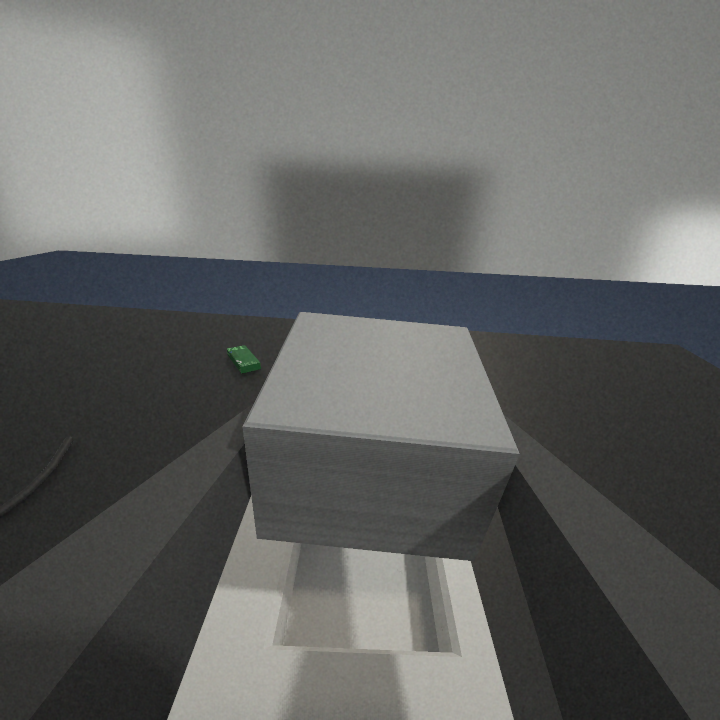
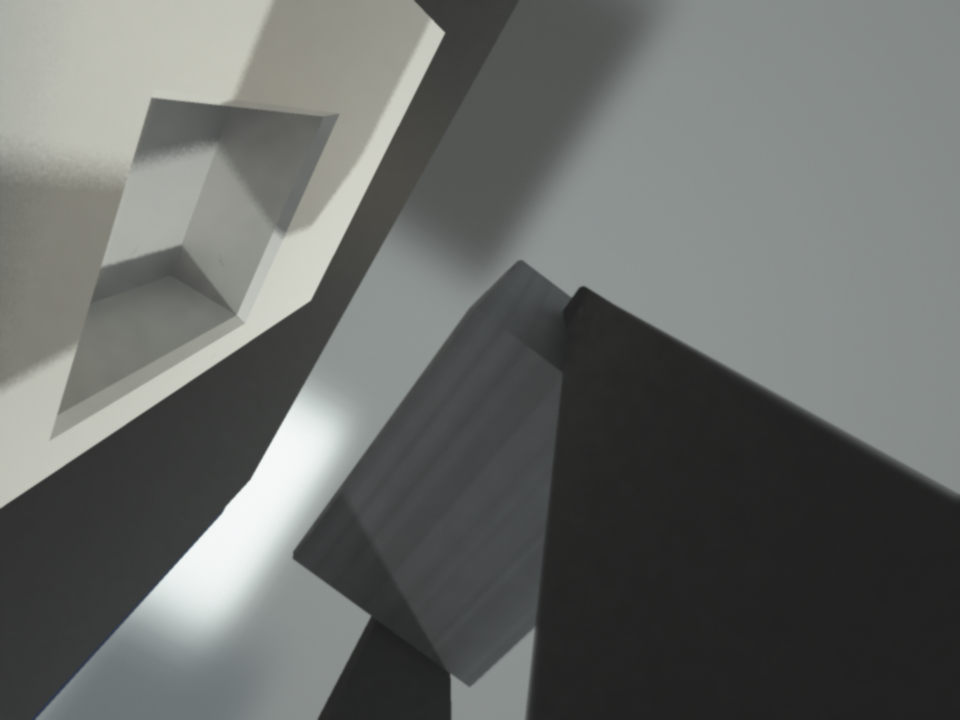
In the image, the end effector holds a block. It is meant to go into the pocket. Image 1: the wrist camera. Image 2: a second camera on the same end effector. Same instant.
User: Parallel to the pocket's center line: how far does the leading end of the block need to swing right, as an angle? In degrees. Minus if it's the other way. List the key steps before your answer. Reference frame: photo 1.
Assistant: Leading end at (369, 467)
30 mm back along its center line: (379, 385)
If it were straight, that would be at (374, 378)
The difference has a component of 5.5 px right
At about 3.88 px/mm, that's 5.5 / 3.88 = 1.4 mm
Its back end leans asin(1.4 / 30) = 3° that way, so its leading end points left
Answer: 3

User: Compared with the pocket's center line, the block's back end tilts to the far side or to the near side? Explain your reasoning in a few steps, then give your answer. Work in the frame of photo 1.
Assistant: If it were straight, the block would be seen about 48° from end-on
It's seen about 42° from end-on
Its back end leans 48 - 42 = 6° to the near side, so its leading end points to the far side
Answer: Near side

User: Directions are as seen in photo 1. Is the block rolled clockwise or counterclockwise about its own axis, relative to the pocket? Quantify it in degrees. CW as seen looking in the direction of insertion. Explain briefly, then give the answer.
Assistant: Across its leading end, its midline runs from (285, 459) to (453, 476)
Matched to the pocket, that would run from (284, 461) to (453, 473)
So it's rolled about 2° clockwise
Answer: 2° clockwise

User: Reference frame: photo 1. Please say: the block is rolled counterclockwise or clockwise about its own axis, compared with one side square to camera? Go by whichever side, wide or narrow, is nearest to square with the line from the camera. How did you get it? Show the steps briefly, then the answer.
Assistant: Across its leading end, its midline runs from (285, 459) to (453, 476)
Square to the camera, that would run from (286, 455) to (454, 479)
So it's rolled about 3° counterclockwise
Answer: Counterclockwise

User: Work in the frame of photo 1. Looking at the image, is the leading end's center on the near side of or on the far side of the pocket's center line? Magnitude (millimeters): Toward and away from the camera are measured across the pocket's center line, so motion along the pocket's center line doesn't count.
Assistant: 2.0 mm to the near side

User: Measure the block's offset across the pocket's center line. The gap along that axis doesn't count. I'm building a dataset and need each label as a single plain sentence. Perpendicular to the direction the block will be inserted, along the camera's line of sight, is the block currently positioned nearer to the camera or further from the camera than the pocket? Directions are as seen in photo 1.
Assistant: It is positioned nearer to the camera.

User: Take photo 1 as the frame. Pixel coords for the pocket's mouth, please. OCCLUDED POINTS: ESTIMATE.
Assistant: (363, 560)

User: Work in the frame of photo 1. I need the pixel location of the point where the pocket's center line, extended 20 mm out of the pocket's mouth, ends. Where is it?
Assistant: (365, 520)

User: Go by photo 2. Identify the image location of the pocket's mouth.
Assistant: (217, 251)

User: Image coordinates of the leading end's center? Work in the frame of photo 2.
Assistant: (422, 384)

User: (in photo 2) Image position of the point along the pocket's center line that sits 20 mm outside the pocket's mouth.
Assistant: (313, 310)

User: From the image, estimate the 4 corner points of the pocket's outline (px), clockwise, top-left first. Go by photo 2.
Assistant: (160, 106), (332, 122), (243, 319), (63, 425)

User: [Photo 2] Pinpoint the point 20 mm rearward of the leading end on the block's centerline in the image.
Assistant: (506, 447)

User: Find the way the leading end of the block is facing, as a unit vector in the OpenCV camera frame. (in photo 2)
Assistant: [-0.80, -0.60, -0.03]

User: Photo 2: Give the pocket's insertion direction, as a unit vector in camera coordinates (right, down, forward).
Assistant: [-0.84, -0.53, -0.11]

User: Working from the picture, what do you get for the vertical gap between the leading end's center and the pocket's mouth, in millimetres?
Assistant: 44.5

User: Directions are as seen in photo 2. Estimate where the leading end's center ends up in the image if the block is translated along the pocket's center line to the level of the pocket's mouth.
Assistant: (210, 254)

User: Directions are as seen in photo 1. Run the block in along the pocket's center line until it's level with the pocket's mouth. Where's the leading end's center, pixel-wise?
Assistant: (363, 566)
